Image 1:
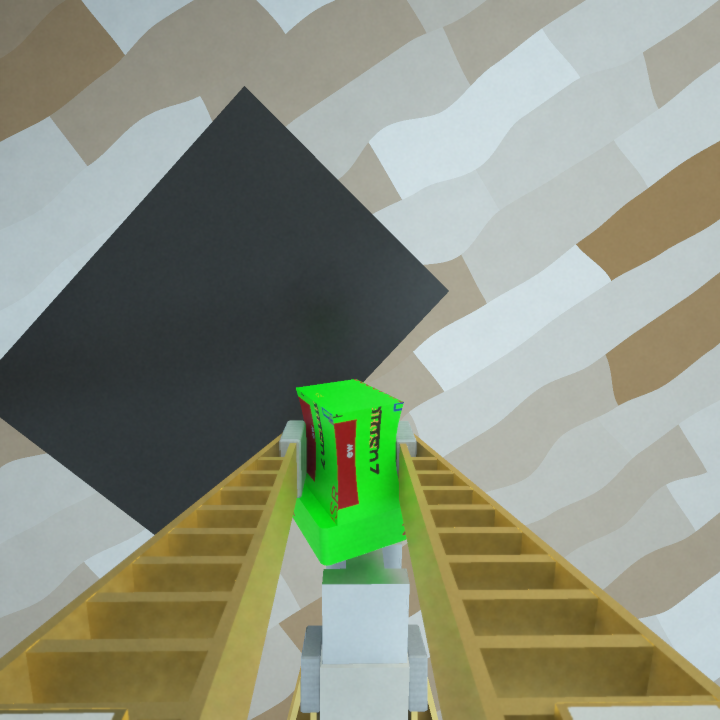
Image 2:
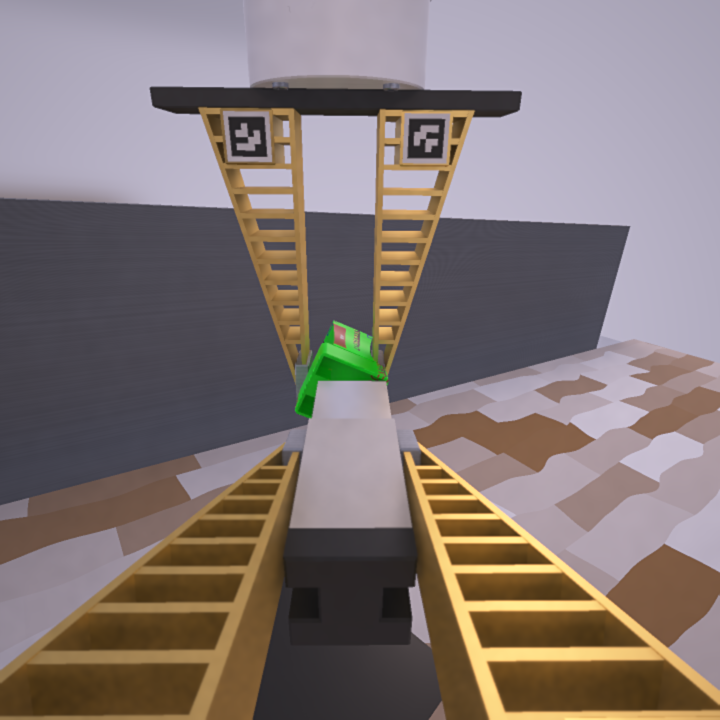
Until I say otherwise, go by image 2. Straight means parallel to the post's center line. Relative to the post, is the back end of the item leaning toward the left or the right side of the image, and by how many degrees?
Toward the left side, 2 degrees
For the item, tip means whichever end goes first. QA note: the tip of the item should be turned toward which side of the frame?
Left
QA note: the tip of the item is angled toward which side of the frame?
Right
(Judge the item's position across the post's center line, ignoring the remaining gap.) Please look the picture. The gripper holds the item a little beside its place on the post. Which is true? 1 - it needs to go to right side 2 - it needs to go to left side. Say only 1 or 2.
1
